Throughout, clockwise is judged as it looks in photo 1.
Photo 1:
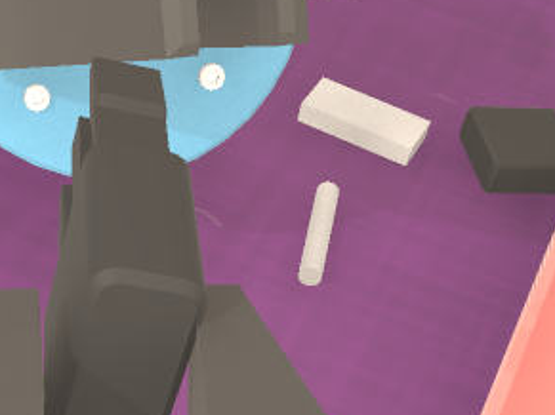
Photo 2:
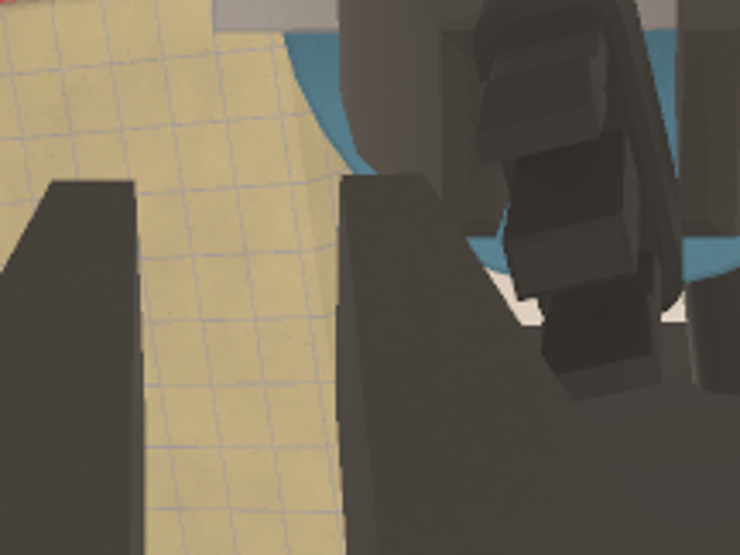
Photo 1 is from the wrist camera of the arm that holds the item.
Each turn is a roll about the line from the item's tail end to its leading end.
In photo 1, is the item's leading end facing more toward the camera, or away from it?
Away
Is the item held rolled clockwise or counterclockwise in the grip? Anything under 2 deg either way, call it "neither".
Clockwise
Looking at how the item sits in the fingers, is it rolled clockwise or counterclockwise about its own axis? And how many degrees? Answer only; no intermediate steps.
Clockwise, 13.8 deg
